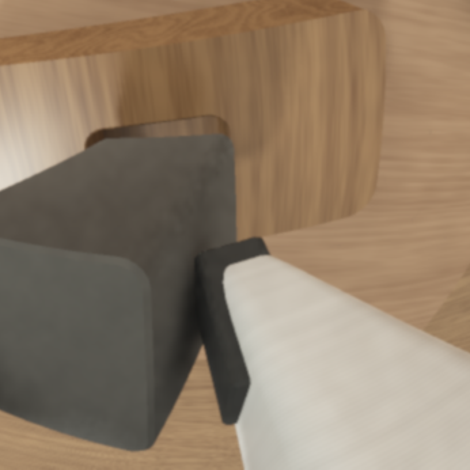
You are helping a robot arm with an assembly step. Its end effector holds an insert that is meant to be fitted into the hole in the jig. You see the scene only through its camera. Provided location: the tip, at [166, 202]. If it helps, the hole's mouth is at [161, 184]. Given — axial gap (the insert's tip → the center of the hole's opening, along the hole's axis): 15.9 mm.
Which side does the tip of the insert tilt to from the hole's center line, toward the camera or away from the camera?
Away

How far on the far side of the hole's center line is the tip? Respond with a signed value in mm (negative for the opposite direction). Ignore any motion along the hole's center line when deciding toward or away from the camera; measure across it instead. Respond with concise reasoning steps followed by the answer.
Tip at [166, 202], hole at [161, 184]
Gap along the axis ≈ 15.9 mm
Pushed straight in, it lands at [166, 167]
Its miss has a component of 16.1 px toward the camera
Scale that way ≈ 3.06 px/mm
Offset = 16.1 / 3.06 = 5.3 mm
So: -5.3

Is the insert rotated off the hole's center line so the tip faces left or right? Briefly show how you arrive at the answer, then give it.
Tip at [166, 202]
50 mm back along its center line: [55, 321]
If it were straight, that would be at [161, 389]
The difference has a component of 106.6 px left
At about 7.3 px/mm, that's 106.6 / 7.3 = 14.6 mm
Its back end leans asin(14.6 / 50) = 17° that way, so its tip points right
So: Right
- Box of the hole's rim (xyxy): [83, 114, 231, 239]
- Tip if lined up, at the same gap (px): [161, 219]
